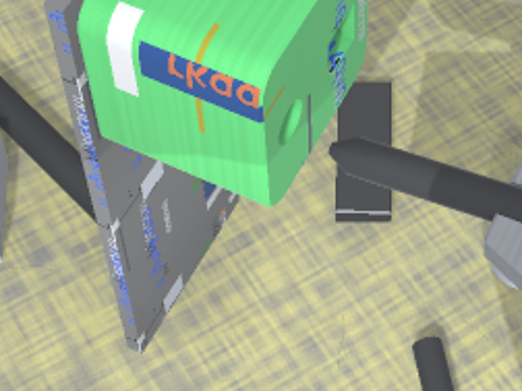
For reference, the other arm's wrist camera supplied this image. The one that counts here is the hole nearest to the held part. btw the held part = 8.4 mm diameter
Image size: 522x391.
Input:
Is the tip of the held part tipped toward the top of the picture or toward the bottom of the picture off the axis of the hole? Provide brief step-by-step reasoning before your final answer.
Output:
Tip at (331, 148)
30 mm back along its center line: (464, 191)
If it were straight, that would be at (463, 202)
The difference has a component of 10.6 px toward the top of the picture
At about 4.95 px/mm, that's 10.6 / 4.95 = 2.1 mm
Its rear end leans asin(2.1 / 30) = 4° that way, so its tip points toward the bottom of the picture
Answer: Down
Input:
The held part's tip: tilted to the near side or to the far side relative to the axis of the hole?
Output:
Far side
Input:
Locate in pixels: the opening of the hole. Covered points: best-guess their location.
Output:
(290, 122)
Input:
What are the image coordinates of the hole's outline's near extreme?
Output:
(283, 119)
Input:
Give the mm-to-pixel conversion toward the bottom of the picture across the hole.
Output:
4.8
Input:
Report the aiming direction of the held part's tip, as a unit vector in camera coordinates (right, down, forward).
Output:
[-0.90, -0.25, 0.34]
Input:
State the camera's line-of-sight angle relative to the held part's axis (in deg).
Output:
70
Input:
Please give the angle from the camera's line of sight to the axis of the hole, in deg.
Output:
73
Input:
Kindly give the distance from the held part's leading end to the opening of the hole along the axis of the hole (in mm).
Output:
9.5
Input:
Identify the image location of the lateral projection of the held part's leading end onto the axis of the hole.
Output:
(331, 138)
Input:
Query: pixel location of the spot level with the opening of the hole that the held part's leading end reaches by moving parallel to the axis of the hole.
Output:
(291, 132)
